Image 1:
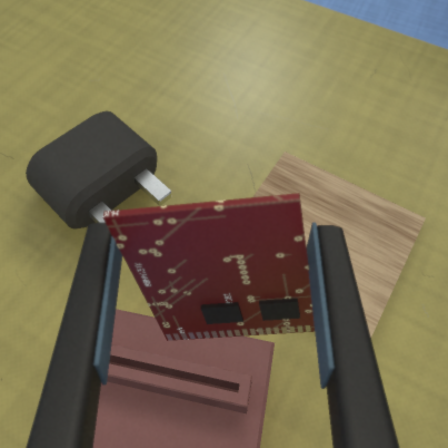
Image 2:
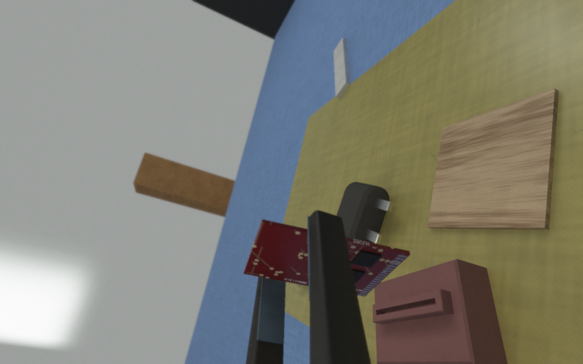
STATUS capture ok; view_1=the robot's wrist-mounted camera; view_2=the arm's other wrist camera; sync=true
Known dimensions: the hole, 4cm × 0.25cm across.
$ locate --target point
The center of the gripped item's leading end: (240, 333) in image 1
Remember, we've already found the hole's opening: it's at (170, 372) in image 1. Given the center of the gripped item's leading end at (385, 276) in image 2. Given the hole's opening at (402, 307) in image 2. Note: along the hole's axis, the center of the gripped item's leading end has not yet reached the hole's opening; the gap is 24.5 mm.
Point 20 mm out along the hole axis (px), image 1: (167, 346)
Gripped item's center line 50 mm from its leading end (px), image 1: (205, 223)
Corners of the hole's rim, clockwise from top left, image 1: (106, 353), (239, 383), (238, 392), (103, 362)
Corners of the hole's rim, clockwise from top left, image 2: (376, 310), (435, 297), (435, 304), (376, 315)
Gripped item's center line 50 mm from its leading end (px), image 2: (267, 252)
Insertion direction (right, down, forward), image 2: [0.90, 0.30, 0.31]
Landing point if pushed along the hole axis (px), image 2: (431, 288)
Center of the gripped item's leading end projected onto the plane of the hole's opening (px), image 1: (237, 367)

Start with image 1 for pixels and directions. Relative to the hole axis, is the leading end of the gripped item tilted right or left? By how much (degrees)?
Right, 10°

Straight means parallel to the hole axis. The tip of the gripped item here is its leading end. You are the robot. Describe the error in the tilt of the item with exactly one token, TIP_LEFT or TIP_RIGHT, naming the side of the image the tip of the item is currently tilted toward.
TIP_RIGHT

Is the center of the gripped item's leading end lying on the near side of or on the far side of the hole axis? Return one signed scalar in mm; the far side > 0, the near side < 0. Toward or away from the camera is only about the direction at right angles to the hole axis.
1

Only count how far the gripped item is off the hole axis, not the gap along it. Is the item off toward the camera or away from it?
away

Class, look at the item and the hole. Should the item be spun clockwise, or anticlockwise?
clockwise

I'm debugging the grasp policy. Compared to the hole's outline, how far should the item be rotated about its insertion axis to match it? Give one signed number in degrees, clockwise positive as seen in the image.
11°

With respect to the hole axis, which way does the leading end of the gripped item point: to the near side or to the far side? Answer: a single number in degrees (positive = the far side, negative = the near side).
-4

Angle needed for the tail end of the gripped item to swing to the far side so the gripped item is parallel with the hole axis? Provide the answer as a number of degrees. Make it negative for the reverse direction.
-4

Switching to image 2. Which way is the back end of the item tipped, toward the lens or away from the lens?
Away from the lens
